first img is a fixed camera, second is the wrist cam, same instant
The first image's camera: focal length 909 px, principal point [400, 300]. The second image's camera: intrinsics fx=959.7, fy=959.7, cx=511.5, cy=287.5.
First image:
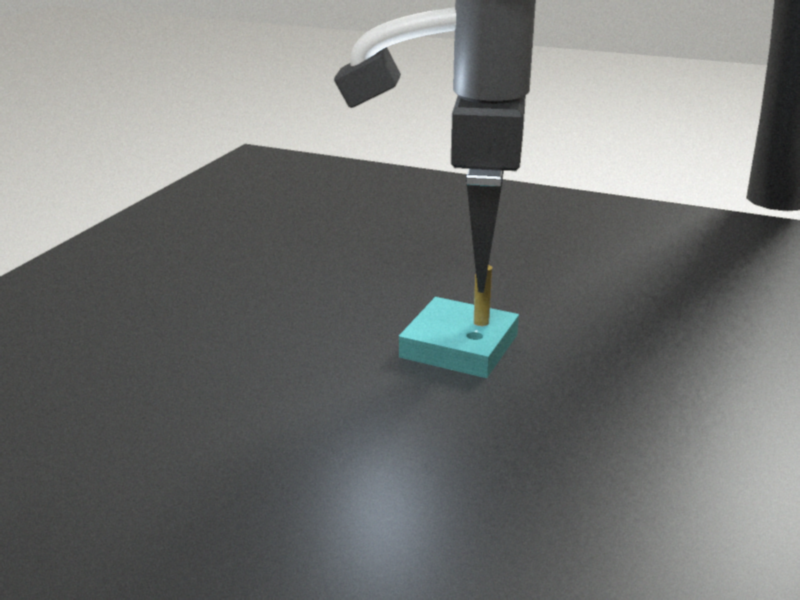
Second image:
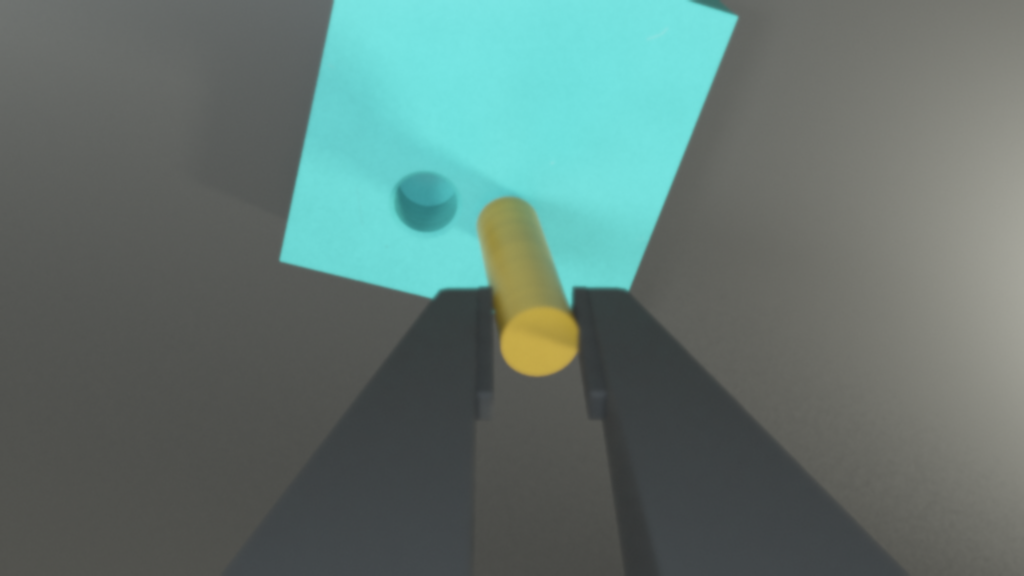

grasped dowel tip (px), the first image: [481, 322]
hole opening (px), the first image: [474, 335]
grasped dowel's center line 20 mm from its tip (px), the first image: [482, 298]
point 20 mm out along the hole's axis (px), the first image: [475, 311]
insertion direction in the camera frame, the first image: [0.00, 0.89, 0.46]
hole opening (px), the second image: [425, 205]
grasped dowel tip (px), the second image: [507, 225]
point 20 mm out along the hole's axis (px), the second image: [420, 249]
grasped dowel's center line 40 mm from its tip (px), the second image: [536, 328]
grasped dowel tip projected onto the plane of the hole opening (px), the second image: [507, 221]
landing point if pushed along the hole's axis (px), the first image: [481, 325]
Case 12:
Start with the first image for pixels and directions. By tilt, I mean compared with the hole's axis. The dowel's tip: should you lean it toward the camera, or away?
away
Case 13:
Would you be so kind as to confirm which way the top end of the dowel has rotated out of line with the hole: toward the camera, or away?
Away
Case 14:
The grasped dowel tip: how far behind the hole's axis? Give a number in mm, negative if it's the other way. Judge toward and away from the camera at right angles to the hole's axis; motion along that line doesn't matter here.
16
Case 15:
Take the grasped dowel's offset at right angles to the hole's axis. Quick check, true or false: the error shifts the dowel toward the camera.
False
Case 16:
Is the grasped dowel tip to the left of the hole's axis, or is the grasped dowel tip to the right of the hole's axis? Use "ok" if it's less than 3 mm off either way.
right
